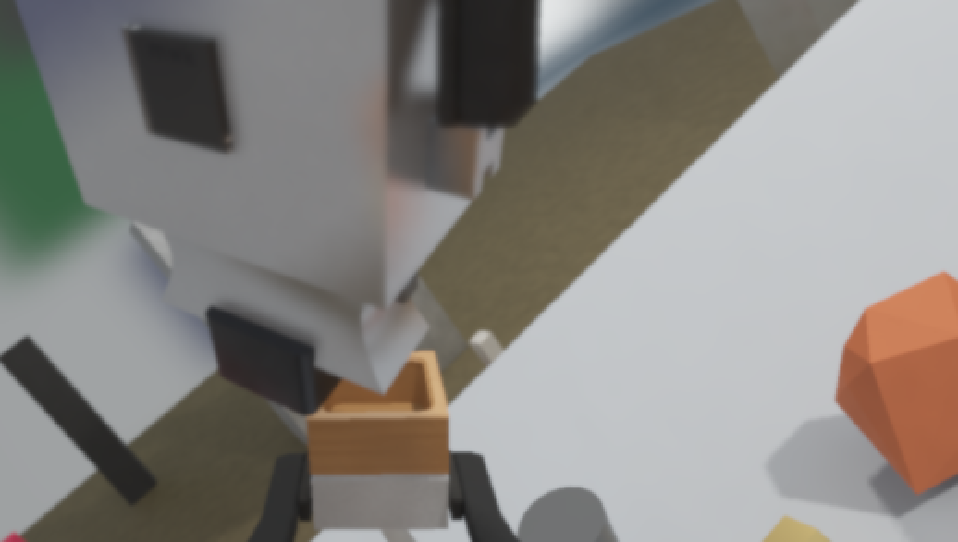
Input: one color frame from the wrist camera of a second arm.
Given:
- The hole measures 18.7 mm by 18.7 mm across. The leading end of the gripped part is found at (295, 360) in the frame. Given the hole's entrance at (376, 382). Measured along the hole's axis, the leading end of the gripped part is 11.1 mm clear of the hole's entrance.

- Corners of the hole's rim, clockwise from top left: (328, 359), (422, 357), (432, 408), (322, 410)
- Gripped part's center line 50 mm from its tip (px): (257, 52)
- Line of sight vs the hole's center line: 61°
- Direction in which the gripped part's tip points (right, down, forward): [0.05, 0.80, 0.60]
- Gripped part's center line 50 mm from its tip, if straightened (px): (269, 33)
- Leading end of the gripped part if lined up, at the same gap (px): (374, 327)
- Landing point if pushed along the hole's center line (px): (299, 419)
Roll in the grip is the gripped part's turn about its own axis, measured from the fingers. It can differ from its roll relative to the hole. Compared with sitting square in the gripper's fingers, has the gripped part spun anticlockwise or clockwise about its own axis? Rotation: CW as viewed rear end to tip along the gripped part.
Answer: Anticlockwise
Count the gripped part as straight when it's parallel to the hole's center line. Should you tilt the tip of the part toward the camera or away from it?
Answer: toward
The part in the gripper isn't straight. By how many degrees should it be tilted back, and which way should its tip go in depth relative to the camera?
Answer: 19°, tip toward the camera
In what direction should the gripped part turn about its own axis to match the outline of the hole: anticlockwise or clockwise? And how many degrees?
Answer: Anticlockwise, 29°
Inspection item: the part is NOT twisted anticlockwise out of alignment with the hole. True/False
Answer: True
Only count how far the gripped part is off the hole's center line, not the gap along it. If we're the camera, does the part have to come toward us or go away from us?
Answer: away from us
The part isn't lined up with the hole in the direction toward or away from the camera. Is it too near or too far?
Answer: Too near
